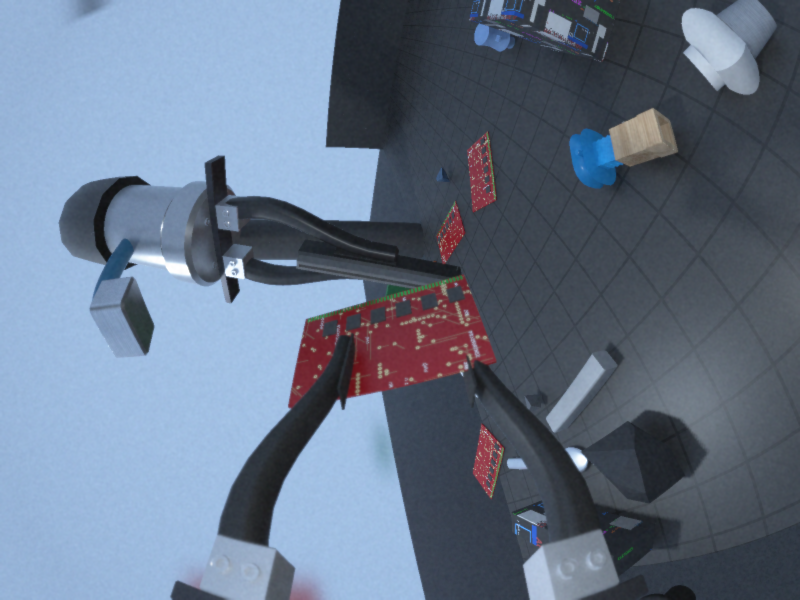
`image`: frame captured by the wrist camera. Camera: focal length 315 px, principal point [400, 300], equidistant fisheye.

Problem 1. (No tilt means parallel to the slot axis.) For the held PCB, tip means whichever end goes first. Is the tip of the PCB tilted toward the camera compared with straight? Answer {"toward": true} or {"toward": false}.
{"toward": false}
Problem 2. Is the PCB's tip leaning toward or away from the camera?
It's leaning away from the camera.
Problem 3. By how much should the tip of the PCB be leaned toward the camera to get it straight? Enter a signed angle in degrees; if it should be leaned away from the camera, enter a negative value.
2°
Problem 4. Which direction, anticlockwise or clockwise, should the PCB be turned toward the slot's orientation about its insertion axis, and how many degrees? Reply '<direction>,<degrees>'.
clockwise,27
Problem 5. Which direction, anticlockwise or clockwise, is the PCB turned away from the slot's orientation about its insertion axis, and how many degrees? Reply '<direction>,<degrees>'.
anticlockwise,27
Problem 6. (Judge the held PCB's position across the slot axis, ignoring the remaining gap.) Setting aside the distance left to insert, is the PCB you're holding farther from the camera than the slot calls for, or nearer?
Farther
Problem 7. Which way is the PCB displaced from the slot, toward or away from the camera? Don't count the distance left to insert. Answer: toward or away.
away
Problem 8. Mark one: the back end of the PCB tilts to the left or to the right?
right
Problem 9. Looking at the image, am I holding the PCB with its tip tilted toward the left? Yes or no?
Yes
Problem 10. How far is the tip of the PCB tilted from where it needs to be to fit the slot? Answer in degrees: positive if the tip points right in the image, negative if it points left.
-7°
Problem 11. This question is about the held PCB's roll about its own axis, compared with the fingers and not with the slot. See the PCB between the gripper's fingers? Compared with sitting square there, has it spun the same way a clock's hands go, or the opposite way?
It has spun the opposite way to a clock's hands, by 15°.
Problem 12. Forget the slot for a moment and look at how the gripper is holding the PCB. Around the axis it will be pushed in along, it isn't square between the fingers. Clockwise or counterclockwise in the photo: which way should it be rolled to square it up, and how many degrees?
clockwise, 15 degrees
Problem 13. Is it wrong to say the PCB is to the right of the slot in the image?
No
